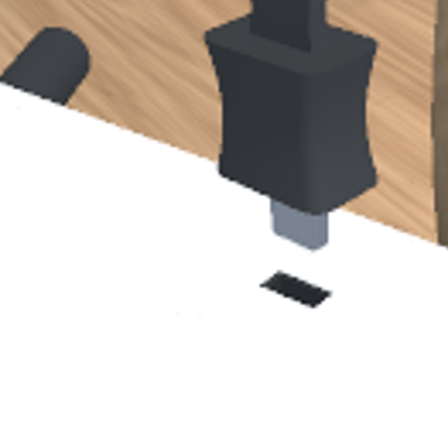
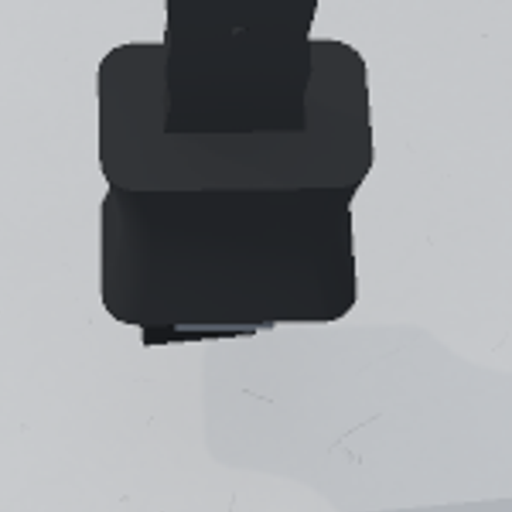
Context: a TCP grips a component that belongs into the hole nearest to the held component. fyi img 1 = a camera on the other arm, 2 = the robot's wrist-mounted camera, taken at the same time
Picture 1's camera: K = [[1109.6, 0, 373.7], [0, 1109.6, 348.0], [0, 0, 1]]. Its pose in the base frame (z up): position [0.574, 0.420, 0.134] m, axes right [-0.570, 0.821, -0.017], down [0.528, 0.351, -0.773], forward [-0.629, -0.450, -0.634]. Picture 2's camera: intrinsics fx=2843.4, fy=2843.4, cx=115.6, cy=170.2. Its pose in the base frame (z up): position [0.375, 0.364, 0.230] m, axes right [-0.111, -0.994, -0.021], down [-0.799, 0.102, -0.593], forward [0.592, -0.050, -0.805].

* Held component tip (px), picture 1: (300, 238)

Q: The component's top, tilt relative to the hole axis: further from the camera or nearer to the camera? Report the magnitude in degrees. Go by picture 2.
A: Nearer, 2°

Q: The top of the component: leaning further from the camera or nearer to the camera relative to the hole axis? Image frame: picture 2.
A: Nearer
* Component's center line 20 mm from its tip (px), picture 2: (231, 158)
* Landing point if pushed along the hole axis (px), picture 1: (302, 272)
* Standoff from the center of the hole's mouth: 5.0 mm
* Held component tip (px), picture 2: (223, 316)

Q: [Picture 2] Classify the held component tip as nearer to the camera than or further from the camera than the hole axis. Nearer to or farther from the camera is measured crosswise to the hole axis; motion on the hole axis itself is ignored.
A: Nearer

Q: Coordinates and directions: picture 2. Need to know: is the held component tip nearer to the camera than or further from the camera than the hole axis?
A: Nearer

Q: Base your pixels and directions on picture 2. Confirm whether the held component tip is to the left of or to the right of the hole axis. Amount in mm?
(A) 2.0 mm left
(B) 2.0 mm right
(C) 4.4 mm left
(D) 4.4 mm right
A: B
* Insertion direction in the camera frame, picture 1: [0.02, 0.77, 0.63]
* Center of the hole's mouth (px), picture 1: (296, 289)
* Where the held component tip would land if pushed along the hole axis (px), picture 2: (223, 353)
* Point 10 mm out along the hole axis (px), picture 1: (290, 219)
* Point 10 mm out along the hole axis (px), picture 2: (197, 241)
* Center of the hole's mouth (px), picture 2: (196, 318)
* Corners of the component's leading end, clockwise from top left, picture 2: (174, 302), (272, 300), (273, 330), (175, 332)
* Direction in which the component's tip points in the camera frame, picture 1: [0.01, 0.80, 0.61]
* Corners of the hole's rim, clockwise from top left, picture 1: (264, 285), (279, 273), (328, 293), (313, 306)

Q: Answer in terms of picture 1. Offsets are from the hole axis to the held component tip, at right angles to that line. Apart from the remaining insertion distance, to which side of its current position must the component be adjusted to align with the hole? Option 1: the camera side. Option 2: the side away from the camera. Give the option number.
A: 1

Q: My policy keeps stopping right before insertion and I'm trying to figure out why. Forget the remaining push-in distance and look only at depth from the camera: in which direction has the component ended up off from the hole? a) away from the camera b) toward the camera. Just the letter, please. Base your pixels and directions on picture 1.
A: a
